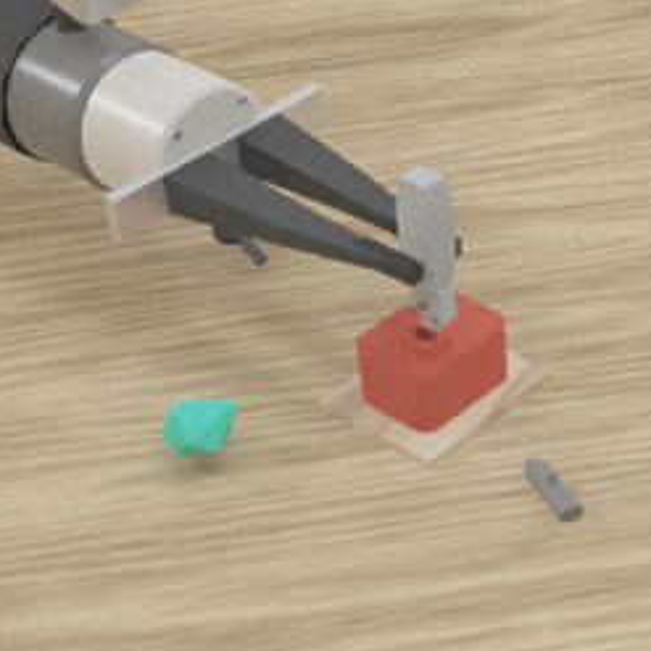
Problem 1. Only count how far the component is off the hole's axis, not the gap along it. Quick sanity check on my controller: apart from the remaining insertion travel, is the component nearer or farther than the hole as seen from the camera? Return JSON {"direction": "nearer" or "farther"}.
{"direction": "nearer"}
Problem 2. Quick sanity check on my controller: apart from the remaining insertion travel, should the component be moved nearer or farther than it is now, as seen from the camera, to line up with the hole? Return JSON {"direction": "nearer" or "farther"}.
{"direction": "farther"}
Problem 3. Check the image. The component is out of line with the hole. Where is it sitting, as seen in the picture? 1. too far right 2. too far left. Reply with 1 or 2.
1
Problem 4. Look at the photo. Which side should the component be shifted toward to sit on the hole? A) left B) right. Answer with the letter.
A
